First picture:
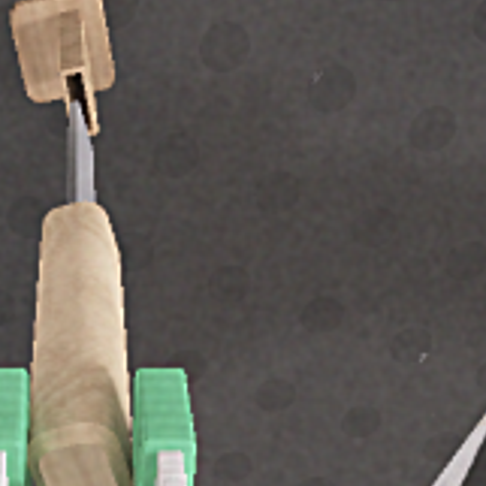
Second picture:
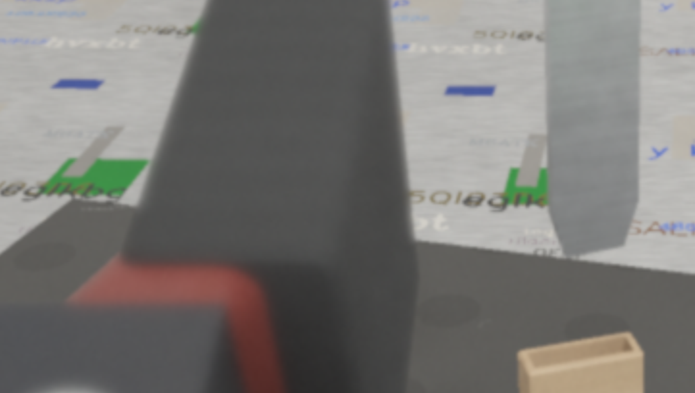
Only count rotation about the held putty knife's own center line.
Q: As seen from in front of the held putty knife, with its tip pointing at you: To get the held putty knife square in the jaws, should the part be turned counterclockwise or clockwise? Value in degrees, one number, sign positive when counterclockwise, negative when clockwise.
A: 16.4
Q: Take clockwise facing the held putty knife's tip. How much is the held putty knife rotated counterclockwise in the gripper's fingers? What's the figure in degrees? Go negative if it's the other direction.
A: -16.4
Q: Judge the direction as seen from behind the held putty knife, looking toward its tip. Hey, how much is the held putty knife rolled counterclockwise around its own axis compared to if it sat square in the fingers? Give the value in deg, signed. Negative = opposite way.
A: 16.4
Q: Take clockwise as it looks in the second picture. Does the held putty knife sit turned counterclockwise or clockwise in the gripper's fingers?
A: Counterclockwise
